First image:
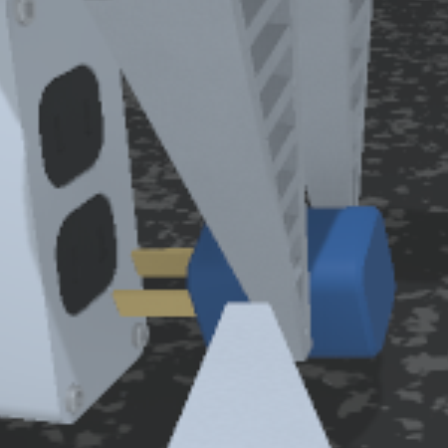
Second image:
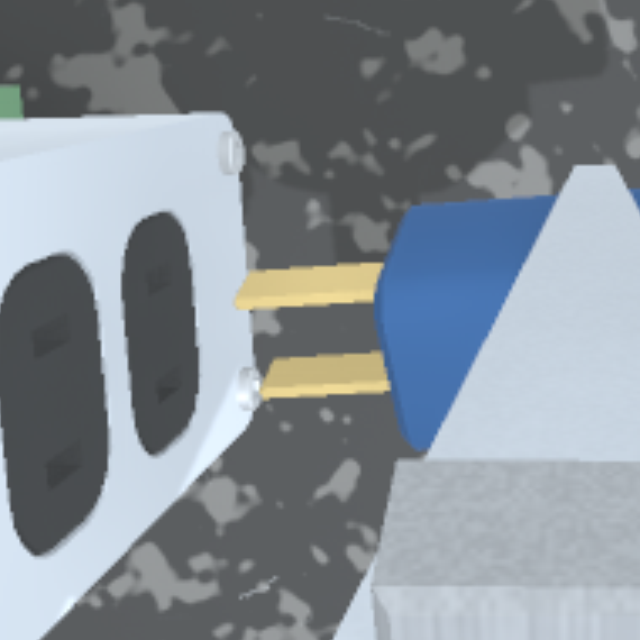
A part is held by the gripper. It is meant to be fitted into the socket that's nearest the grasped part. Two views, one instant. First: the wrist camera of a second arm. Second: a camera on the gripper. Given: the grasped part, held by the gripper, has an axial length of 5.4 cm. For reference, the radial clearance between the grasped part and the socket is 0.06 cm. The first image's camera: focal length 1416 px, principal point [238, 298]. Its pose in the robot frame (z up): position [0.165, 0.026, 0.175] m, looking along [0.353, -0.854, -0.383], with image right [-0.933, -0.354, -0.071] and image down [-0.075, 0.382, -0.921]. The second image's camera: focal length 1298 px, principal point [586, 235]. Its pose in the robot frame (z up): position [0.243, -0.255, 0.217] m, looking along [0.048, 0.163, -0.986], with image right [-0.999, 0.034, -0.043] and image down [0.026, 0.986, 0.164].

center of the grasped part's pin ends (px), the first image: [125, 282]
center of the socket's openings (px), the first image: [88, 253]
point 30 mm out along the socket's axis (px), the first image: [220, 263]
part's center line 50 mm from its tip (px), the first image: [358, 282]
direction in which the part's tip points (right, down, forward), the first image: [-0.95, 0.00, 0.33]
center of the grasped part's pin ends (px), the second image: [253, 335]
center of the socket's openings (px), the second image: [164, 331]
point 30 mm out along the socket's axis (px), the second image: [419, 325]
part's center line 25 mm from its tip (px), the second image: [457, 322]
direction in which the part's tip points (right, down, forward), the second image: [-0.99, 0.07, 0.11]
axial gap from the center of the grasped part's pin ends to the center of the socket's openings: 9 mm
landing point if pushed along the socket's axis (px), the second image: [181, 337]
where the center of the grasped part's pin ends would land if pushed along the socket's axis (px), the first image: [87, 279]
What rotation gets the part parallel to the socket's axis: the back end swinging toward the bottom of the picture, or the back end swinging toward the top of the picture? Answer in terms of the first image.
down
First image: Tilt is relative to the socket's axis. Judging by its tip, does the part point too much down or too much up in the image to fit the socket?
down
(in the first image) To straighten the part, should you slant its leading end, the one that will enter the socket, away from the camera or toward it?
away
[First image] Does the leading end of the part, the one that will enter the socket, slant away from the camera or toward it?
toward
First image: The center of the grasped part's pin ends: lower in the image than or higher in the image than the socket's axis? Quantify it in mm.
lower, 5 mm
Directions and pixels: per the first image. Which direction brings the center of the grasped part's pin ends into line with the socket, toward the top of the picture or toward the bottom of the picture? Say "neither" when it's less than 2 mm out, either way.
up
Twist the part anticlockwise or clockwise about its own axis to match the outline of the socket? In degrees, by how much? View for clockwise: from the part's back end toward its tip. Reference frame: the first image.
clockwise, 19°
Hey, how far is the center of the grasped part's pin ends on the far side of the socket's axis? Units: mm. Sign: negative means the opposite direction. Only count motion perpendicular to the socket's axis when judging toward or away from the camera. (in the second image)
+5
